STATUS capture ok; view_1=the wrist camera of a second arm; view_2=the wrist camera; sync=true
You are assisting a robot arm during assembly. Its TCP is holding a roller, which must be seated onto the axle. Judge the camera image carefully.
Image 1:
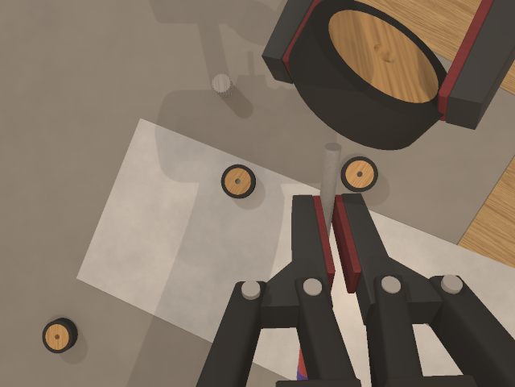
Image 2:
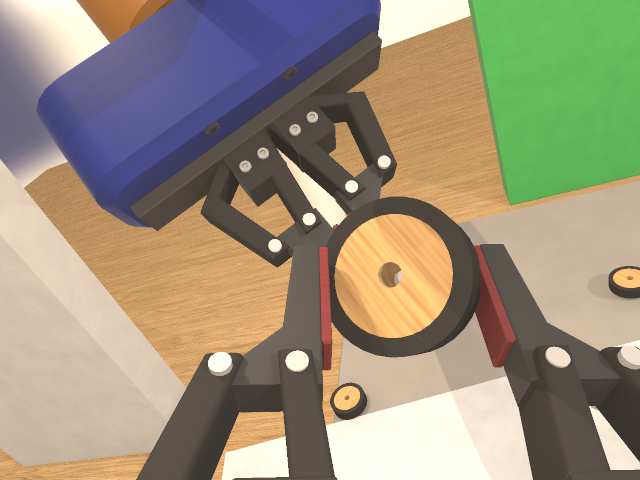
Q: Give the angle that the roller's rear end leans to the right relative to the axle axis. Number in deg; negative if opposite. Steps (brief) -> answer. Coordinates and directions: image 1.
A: Leading end at (355, 90)
10 mm back along its center line: (379, 60)
If it were straight, that would be at (361, 51)
The difference has a component of 19.2 px to the right
At about 4.27 px/mm, that's 19.2 / 4.27 = 4.5 mm
Its rear end leans asin(4.5 / 10) = 27° that way, so its leading end points to the left
Answer: +27

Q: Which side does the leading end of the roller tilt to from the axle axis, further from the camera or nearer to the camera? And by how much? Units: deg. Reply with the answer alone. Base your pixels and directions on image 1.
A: Further, 13°

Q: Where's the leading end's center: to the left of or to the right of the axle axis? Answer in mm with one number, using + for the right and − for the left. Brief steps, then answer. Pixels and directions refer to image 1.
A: Leading end at (355, 90), axle at (333, 146)
Gap along the axis ≈ 16.9 mm
Pushed straight on, it lands at (347, 147)
Its miss has a component of 14.2 px to the right
Scale that way ≈ 3.55 px/mm
Offset = 14.2 / 3.55 = 4.0 mm
Answer: +4.0
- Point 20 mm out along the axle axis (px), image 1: (341, 78)
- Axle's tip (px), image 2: (405, 276)
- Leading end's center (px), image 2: (405, 279)
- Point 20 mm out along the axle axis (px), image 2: (420, 269)
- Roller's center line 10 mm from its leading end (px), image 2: (392, 275)
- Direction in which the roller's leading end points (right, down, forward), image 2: [0.48, 0.16, 0.86]
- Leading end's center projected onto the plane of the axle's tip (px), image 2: (394, 284)

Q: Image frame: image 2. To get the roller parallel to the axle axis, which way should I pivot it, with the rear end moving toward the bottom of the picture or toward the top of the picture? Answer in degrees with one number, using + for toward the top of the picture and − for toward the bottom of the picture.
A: 0
